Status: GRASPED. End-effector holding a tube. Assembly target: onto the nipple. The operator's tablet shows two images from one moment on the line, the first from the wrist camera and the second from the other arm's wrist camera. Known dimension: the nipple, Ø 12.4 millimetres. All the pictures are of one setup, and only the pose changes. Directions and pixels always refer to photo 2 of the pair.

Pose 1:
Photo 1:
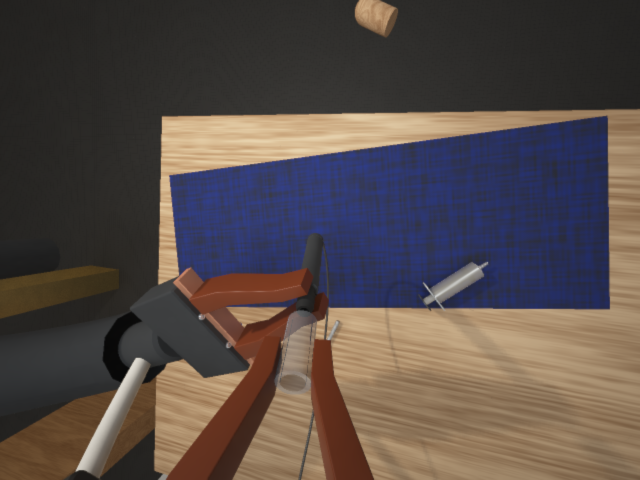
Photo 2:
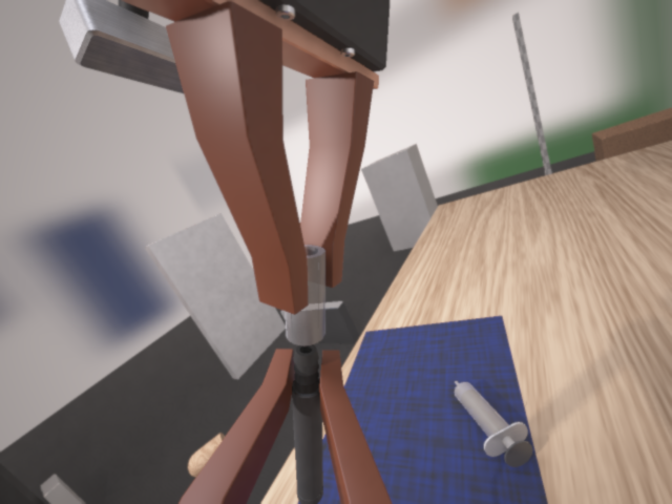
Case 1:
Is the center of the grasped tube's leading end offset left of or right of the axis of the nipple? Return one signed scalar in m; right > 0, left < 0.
0.000
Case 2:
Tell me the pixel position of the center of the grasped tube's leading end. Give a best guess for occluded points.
(305, 333)
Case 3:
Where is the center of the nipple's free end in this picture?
(306, 349)
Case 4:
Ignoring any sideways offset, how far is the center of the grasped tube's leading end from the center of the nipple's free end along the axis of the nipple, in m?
0.009 m

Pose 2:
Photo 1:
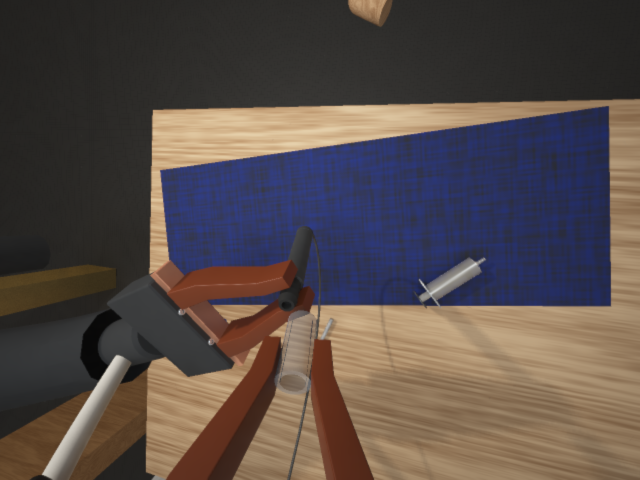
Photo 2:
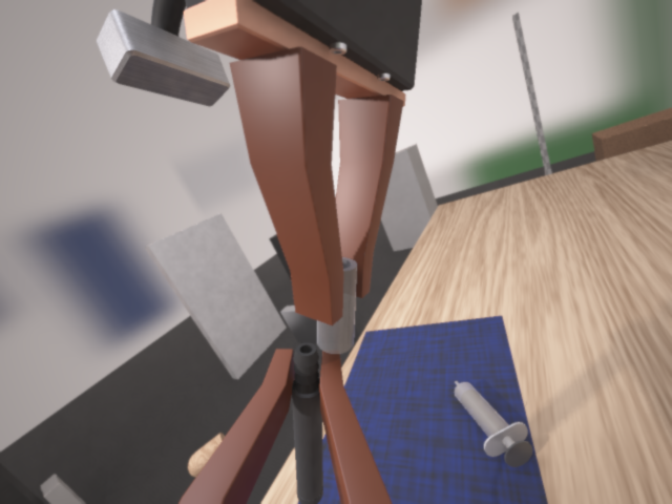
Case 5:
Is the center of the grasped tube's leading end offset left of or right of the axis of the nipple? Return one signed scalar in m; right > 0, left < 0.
0.014
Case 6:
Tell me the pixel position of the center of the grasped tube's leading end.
(335, 341)
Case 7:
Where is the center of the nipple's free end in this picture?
(306, 349)
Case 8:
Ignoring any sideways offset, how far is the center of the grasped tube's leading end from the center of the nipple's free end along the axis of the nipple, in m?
0.002 m

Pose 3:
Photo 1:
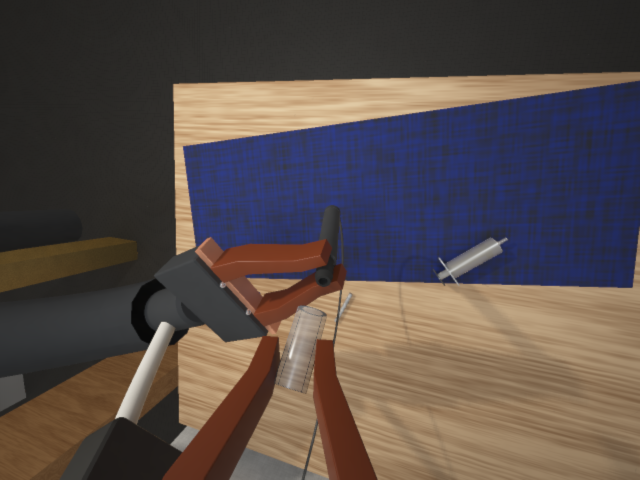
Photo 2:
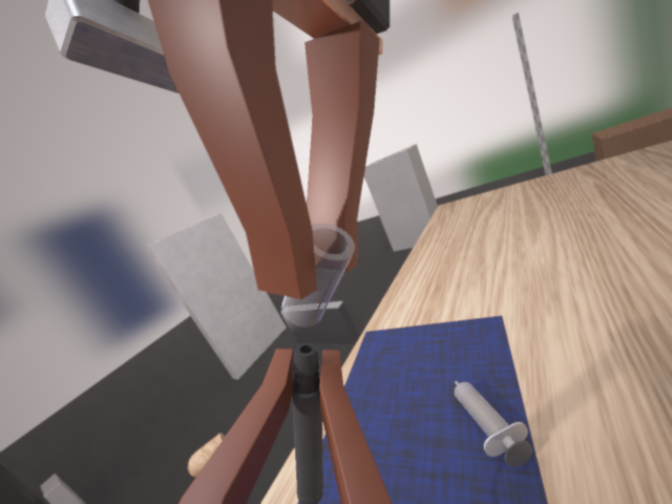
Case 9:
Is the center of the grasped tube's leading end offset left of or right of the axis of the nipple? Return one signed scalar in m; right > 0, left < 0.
-0.001
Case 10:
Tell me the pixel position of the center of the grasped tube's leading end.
(302, 309)
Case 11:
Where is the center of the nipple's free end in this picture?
(306, 349)
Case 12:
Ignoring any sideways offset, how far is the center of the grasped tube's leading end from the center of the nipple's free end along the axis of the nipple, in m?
0.025 m

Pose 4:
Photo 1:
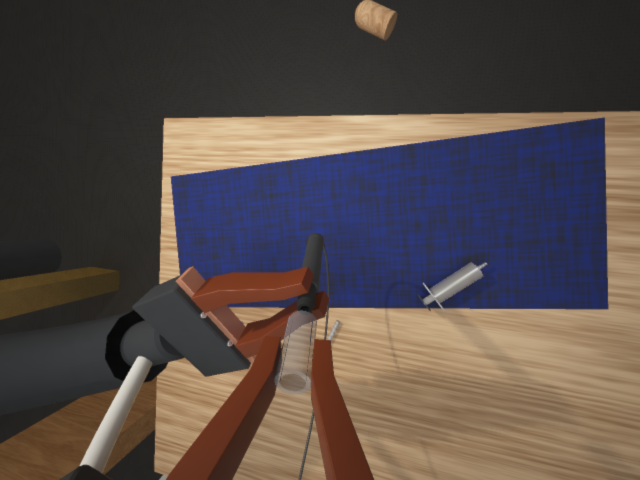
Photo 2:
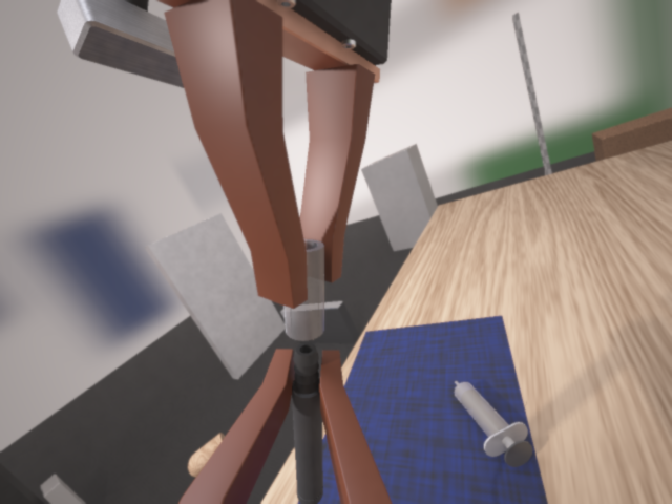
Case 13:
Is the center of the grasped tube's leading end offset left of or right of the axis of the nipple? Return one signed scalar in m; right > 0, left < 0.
0.000
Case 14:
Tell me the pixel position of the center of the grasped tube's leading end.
(305, 329)
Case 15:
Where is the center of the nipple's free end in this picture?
(306, 349)
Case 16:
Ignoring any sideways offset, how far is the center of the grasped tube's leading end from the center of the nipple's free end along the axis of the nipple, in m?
0.011 m

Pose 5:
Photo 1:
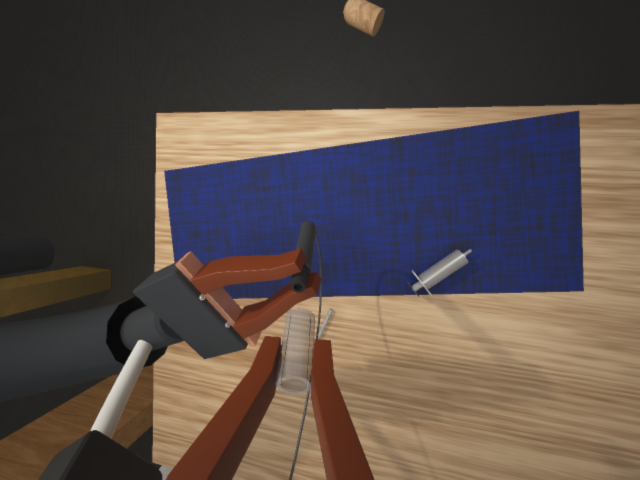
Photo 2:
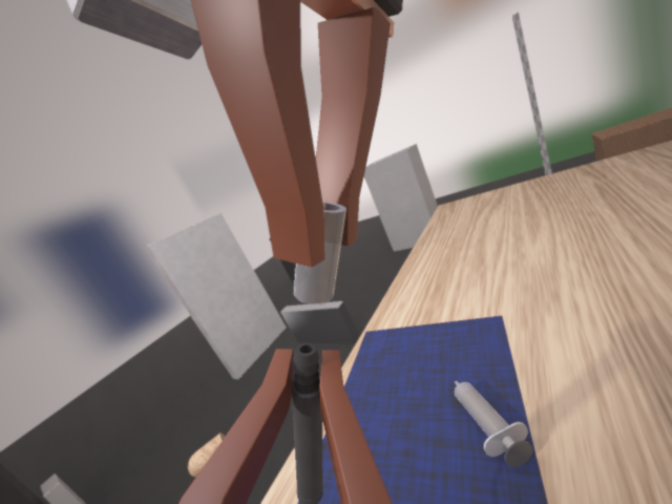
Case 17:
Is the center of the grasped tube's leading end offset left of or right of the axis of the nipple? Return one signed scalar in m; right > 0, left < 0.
0.004
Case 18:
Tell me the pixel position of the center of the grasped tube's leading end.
(313, 294)
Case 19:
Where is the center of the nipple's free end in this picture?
(306, 349)
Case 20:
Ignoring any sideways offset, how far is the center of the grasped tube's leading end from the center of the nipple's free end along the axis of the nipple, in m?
0.028 m
